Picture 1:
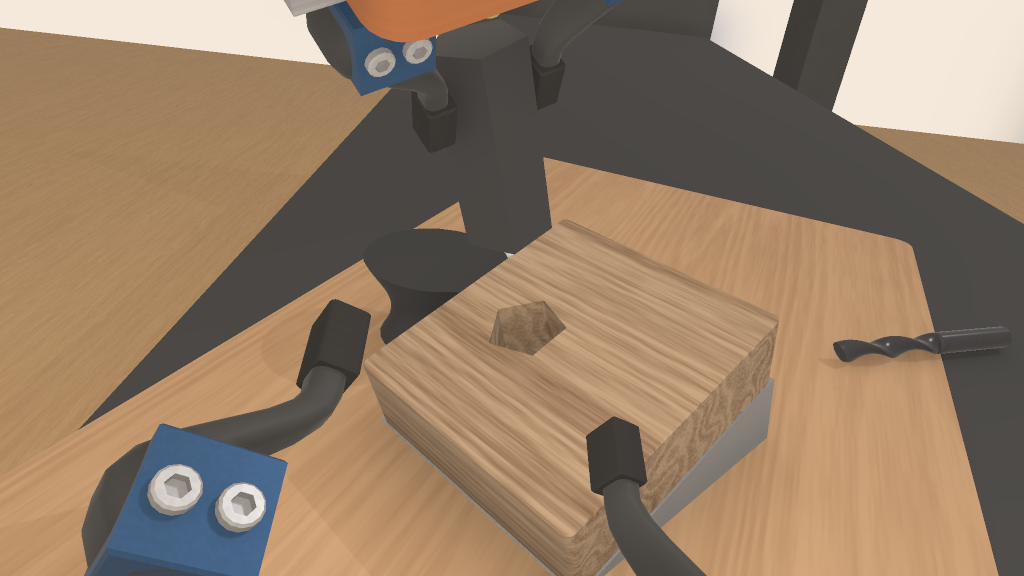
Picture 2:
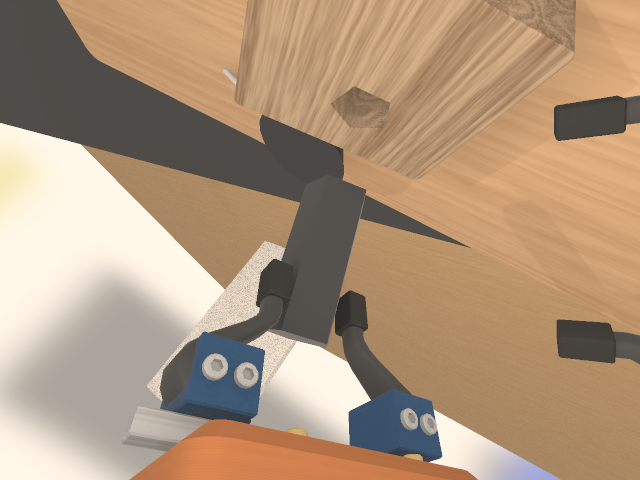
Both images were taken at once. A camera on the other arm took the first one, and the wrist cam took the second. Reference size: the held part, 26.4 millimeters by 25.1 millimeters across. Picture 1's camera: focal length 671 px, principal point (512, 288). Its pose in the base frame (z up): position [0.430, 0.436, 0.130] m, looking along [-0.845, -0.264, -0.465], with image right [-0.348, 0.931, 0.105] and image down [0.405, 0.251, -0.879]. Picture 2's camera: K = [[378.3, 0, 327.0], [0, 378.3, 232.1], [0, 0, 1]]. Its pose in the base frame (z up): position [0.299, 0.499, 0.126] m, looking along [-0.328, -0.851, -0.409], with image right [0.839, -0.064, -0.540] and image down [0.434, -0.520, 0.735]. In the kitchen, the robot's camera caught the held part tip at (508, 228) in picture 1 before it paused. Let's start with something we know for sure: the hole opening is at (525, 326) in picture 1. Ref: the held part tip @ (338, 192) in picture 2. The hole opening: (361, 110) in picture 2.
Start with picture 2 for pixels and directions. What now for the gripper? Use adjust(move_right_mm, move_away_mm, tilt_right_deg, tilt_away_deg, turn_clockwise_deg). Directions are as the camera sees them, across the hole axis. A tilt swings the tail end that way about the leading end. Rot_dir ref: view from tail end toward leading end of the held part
adjust(0.1, -0.3, 0, 0, 0)
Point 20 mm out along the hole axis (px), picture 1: (518, 284)
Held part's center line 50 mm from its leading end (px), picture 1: (481, 77)
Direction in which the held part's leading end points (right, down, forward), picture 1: [0.14, 0.75, 0.65]
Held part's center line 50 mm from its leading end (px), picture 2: (304, 310)
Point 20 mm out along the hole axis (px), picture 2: (351, 146)
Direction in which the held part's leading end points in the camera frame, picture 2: [0.26, -0.90, 0.36]
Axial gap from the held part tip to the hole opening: 43.5 mm
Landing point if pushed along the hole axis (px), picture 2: (361, 110)
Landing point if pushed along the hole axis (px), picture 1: (525, 326)
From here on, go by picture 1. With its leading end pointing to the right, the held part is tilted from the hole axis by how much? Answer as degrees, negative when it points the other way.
0.2
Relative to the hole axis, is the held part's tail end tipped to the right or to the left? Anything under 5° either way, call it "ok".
ok
